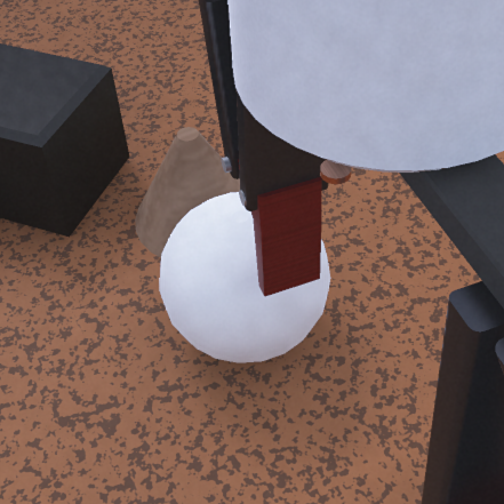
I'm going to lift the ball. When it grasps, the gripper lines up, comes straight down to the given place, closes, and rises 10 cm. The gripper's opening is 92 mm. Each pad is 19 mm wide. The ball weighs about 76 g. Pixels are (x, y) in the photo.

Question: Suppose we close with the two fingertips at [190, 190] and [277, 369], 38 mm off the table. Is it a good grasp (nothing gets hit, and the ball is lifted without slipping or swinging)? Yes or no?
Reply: Yes
